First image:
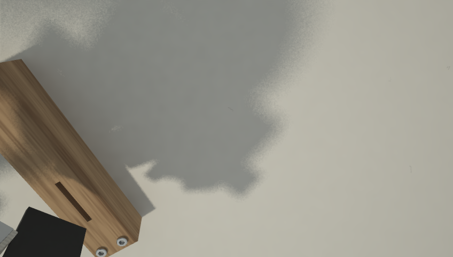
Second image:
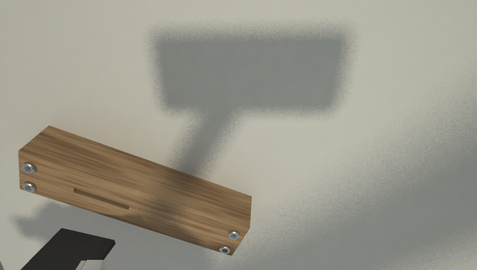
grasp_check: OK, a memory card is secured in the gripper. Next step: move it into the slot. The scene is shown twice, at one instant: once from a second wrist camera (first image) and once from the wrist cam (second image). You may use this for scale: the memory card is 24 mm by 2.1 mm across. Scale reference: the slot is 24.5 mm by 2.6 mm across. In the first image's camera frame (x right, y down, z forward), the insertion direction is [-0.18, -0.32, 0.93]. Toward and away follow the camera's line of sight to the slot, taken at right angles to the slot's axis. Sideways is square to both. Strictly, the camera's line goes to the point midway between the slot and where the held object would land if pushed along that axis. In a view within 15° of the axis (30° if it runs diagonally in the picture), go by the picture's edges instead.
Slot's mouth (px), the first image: (74, 202)
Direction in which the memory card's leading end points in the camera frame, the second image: [0.24, -0.49, 0.84]
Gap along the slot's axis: 17.3 mm
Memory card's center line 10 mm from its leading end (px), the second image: (70, 256)

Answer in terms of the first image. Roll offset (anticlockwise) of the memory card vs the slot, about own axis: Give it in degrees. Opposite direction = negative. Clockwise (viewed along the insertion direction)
22

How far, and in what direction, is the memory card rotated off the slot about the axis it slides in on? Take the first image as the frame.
22 degrees counterclockwise
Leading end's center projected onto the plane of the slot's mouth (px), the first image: (72, 196)
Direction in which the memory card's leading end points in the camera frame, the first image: [-0.26, -0.45, 0.86]
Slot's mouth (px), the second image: (101, 199)

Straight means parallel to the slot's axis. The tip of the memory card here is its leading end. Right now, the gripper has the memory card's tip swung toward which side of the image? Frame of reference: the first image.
Left

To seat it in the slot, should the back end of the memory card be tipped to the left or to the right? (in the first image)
left

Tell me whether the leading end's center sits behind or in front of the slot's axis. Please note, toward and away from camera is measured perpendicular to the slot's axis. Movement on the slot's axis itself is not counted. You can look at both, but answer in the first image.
In front

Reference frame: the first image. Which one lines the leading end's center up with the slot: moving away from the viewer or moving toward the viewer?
Away
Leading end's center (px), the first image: (57, 219)
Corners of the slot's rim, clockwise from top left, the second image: (74, 188), (129, 206), (128, 209), (73, 192)
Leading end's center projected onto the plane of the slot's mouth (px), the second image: (108, 203)
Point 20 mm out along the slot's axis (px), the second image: (77, 237)
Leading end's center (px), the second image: (88, 235)

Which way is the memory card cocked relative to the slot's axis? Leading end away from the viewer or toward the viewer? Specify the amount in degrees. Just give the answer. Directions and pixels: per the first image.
4 deg toward

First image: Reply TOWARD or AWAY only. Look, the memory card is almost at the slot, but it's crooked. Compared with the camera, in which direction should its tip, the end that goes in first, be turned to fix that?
AWAY
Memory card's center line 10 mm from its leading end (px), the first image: (51, 238)
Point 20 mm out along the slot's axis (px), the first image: (57, 230)
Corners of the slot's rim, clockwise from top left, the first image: (54, 184), (59, 181), (92, 219), (87, 221)
